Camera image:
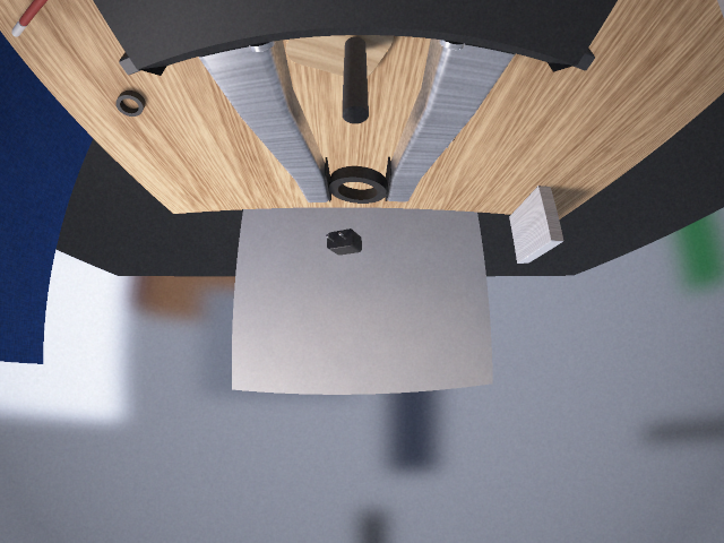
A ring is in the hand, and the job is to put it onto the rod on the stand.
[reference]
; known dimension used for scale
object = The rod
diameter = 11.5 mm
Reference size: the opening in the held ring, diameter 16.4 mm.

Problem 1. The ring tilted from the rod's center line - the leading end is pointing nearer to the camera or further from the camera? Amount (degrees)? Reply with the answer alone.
Nearer, 3°
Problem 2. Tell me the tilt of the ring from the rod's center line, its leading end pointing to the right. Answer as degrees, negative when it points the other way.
6
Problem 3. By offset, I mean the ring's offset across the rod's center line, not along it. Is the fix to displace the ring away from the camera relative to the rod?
No
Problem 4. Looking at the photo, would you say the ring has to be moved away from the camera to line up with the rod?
No
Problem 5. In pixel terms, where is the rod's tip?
(355, 116)
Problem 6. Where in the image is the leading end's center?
(358, 180)
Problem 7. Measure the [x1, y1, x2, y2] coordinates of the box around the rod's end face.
[344, 109, 366, 124]
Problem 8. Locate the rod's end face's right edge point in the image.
(366, 116)
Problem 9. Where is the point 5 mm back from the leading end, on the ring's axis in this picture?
(357, 190)
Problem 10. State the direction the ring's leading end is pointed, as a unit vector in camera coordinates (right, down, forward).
[0.09, -0.98, 0.20]
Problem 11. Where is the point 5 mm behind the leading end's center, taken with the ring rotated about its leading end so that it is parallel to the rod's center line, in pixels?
(358, 190)
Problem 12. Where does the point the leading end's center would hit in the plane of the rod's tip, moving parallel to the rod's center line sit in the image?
(358, 134)
